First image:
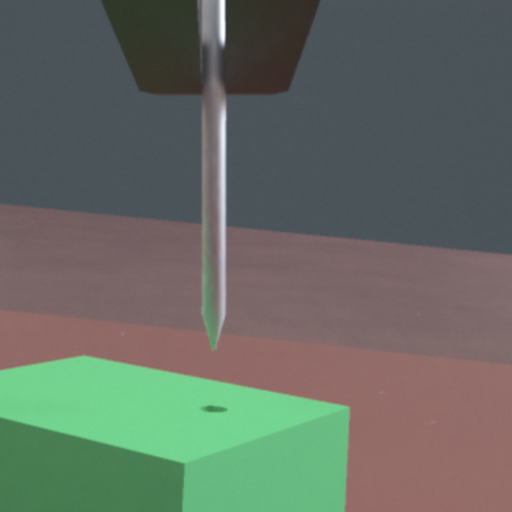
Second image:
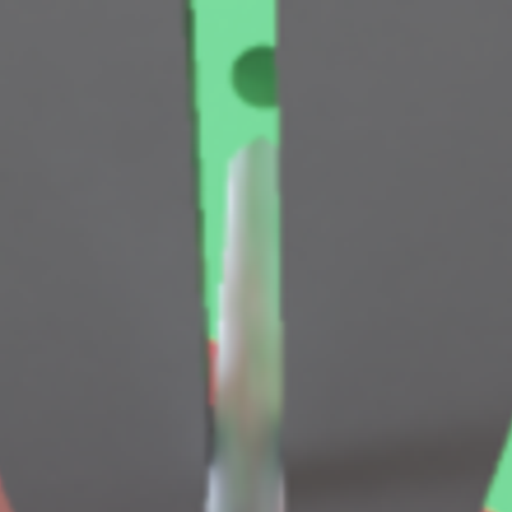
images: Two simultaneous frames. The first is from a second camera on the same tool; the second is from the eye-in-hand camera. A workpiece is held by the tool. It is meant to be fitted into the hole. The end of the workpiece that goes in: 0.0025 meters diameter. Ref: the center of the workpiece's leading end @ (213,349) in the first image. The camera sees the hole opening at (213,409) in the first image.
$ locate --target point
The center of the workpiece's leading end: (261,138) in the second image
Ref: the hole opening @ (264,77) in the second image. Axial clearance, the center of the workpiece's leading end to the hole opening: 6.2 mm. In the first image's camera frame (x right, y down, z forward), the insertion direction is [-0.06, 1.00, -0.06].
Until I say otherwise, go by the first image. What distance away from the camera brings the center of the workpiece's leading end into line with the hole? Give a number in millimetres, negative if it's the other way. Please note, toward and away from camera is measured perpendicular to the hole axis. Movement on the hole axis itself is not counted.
-0.4
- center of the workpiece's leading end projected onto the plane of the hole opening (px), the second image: (271,85)
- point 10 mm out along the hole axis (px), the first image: (218,313)
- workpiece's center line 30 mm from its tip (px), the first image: (213,68)
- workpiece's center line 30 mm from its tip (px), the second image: (247,454)
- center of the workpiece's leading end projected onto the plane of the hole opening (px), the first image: (210,408)
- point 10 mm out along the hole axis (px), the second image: (247,164)
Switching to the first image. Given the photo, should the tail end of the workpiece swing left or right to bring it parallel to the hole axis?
right
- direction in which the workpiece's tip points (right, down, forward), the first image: [0.00, 1.00, -0.04]
